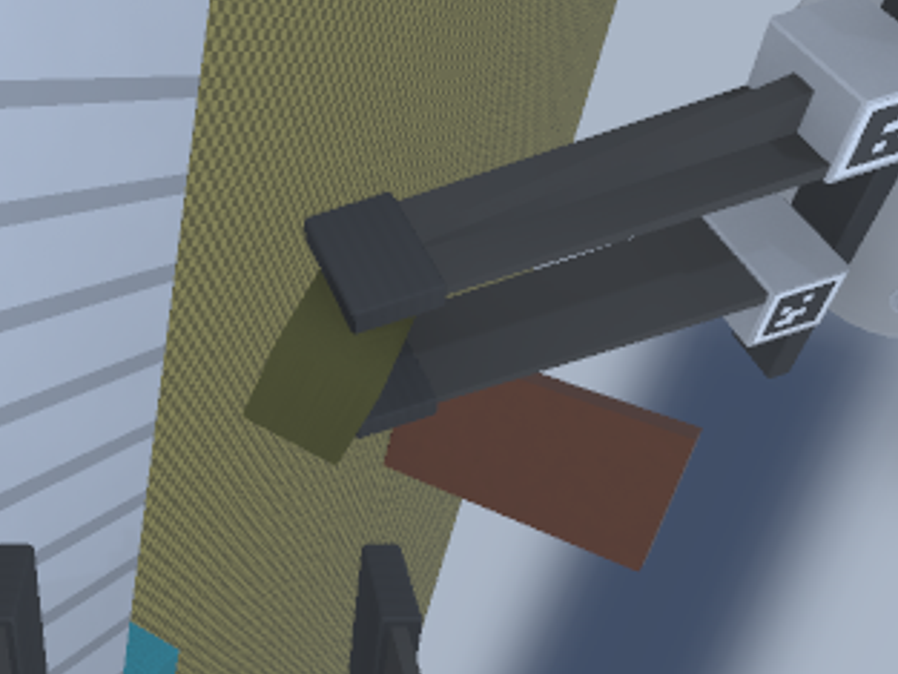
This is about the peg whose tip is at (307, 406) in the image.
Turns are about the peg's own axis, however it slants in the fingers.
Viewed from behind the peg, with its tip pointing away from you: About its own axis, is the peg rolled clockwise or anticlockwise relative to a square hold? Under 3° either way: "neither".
Anticlockwise

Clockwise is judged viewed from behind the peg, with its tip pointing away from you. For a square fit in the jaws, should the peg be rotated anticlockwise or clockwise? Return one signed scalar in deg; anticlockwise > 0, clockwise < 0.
-21
